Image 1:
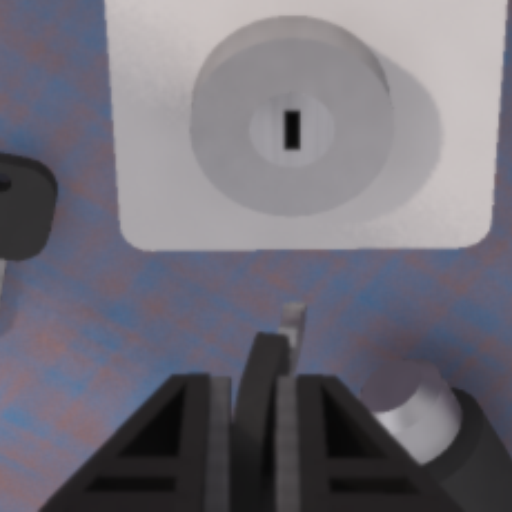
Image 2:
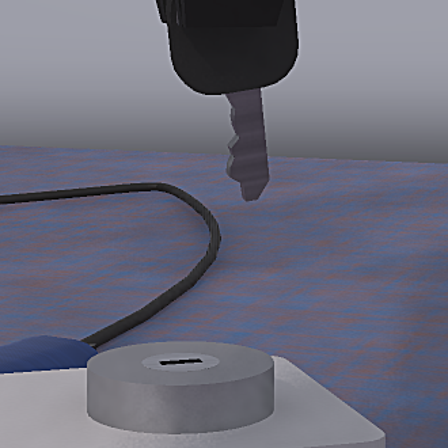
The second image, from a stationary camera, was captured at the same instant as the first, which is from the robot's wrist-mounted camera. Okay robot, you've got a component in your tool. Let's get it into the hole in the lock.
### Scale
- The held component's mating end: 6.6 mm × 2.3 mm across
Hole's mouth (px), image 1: (292, 130)
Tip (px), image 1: (297, 308)
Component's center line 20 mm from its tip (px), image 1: (273, 395)
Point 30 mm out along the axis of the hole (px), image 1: (297, 251)
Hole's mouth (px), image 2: (180, 362)
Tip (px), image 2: (249, 198)
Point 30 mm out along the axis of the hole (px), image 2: (179, 178)
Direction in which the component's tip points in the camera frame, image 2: [0.09, 0.95, 0.31]
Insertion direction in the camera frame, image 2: [0.00, 0.99, 0.11]
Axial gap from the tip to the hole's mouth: 26.3 mm
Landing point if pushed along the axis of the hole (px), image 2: (250, 356)
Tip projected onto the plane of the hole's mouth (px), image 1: (293, 198)

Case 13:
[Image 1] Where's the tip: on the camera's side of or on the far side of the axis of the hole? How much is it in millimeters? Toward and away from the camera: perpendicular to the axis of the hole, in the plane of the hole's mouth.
11.8 mm to the far side

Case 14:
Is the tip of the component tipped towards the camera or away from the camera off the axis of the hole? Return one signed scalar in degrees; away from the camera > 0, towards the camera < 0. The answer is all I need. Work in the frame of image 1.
9

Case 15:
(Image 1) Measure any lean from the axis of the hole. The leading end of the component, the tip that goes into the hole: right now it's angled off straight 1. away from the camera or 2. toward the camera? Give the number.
1

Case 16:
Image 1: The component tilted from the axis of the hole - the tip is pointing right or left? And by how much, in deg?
9° right

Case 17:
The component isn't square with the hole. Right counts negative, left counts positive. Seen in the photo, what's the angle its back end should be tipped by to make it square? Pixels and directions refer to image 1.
-9°

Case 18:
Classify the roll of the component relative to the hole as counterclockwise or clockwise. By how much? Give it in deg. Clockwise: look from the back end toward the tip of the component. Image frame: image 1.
1° clockwise

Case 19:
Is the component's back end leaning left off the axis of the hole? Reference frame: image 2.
Yes

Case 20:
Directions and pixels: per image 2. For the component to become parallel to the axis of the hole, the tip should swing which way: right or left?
Left
